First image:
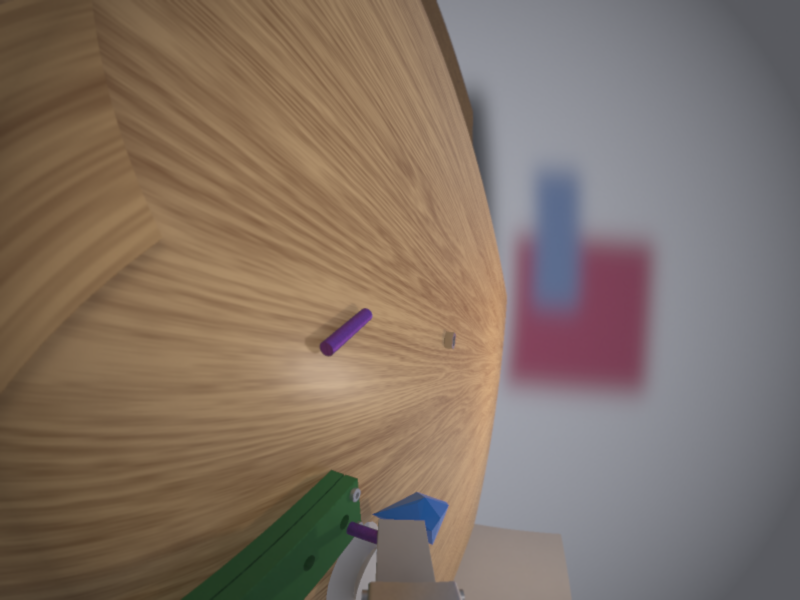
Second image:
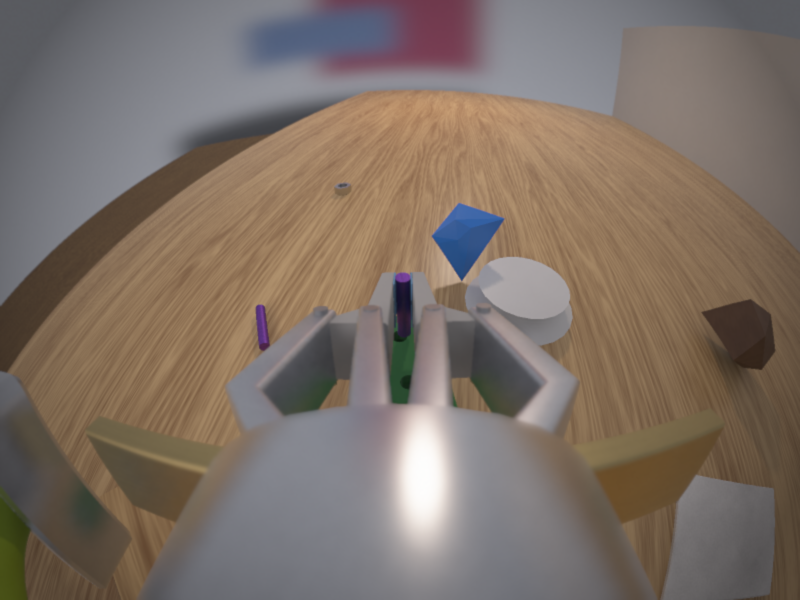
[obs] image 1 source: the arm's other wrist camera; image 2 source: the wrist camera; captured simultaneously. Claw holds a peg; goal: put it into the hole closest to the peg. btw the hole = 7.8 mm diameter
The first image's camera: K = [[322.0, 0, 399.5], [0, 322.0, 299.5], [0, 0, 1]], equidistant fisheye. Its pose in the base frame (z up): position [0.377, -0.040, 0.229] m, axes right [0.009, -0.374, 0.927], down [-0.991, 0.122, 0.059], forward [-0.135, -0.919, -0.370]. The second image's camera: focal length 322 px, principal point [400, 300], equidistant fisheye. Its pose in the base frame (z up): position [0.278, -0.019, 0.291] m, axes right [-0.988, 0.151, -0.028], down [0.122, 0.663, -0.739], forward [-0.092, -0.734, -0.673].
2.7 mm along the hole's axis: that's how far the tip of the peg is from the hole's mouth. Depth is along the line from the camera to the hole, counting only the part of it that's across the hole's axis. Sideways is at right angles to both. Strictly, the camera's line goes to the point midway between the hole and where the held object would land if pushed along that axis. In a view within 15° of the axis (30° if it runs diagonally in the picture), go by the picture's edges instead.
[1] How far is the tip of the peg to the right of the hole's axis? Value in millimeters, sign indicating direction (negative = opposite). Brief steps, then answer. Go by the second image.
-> Tip at [404, 332], hole at [399, 336]
Gap along the axis ≈ 2.7 mm
Pushed straight in, it lands at [404, 336]
Its miss has a component of 4.9 px to the right
Scale that way ≈ 1.99 px/mm
Offset = 4.9 / 1.99 = 2.5 mm
Answer: 2.5
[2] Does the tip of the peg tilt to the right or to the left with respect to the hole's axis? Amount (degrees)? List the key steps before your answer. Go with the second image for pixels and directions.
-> Tip at [404, 332]
30 mm back along its center line: [403, 285]
If it were straight, that would be at [403, 285]
The difference has a component of 0.0 px to the left
At about 2.31 px/mm, that's 0.0 / 2.31 = 0.0 mm
Its rear end leans asin(0.0 / 30) = 0° that way
Answer: 0°
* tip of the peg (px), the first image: [350, 527]
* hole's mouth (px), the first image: [344, 522]
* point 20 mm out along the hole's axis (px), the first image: [386, 536]
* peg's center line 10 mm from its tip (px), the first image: [370, 535]
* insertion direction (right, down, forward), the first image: [-0.93, -0.06, 0.37]
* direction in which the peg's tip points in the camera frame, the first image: [-0.93, -0.06, 0.37]
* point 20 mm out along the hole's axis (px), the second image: [398, 307]
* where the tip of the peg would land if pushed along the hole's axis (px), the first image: [344, 525]
